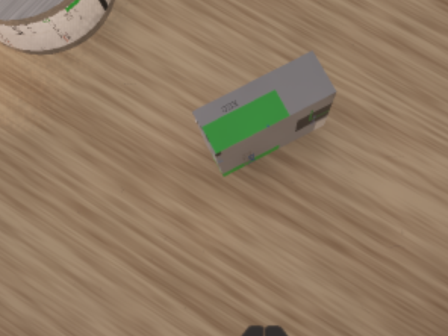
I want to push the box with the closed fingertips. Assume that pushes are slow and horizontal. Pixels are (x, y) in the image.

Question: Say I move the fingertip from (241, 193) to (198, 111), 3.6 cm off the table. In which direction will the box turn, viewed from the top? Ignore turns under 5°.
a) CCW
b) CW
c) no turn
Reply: b
